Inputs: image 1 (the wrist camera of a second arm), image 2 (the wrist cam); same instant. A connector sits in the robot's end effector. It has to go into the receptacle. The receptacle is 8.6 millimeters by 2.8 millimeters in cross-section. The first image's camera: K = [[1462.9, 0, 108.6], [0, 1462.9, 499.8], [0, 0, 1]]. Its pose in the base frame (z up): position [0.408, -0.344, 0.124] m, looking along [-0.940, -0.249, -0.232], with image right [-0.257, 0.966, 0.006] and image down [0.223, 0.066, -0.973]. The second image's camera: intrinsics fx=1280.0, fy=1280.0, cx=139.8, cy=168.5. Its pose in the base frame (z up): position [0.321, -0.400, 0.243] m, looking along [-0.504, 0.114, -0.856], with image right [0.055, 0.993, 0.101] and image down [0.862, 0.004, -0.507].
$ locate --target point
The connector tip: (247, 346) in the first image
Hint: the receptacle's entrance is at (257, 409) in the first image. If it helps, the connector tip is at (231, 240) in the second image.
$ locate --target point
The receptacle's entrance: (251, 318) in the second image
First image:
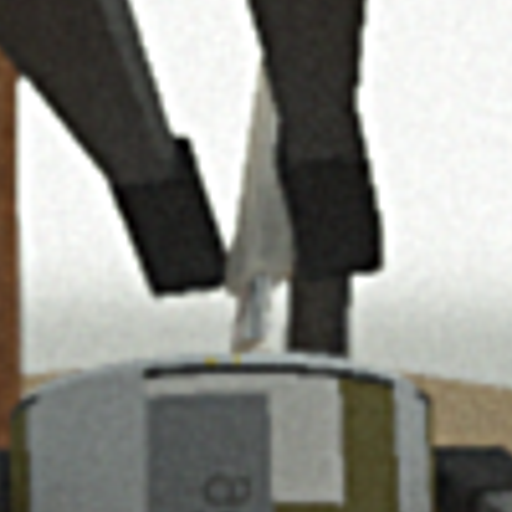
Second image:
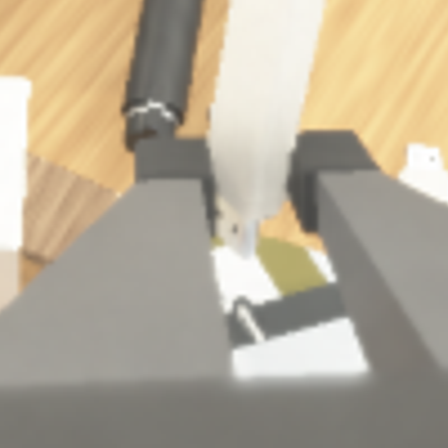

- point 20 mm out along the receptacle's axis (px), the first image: (252, 227)
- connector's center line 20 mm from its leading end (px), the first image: (271, 175)
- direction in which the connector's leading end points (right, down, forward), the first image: [-0.15, 0.97, -0.17]
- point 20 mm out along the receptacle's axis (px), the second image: (252, 193)
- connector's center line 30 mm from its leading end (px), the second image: (271, 27)
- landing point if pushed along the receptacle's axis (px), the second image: (231, 290)
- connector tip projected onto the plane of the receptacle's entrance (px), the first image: (249, 421)

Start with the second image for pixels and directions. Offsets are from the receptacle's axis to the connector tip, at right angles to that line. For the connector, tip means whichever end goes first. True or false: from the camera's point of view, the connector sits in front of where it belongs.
False

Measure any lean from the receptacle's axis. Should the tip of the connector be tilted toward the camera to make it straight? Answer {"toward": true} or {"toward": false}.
{"toward": false}

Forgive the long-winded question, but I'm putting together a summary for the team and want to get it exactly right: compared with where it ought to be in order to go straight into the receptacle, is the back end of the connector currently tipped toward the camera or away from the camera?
Away

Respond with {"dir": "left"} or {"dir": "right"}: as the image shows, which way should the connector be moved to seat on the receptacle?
{"dir": "right"}

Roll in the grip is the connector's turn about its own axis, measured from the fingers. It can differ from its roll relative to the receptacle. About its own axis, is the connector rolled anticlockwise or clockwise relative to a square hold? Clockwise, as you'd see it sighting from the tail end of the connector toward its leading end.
anticlockwise

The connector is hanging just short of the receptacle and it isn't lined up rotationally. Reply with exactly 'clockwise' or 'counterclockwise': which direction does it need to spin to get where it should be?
clockwise

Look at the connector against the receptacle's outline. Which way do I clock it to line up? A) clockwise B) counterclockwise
A

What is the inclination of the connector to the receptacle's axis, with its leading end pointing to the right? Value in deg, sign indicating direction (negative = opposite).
-9

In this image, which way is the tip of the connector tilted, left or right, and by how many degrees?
Left, 9 degrees

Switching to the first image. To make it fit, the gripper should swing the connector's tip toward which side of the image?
Right

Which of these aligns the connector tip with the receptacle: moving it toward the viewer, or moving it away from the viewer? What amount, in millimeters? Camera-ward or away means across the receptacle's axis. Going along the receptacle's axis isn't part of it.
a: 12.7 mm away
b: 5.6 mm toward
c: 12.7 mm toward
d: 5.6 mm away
b

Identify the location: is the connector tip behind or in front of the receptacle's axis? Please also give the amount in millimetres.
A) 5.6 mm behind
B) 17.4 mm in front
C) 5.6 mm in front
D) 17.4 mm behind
A
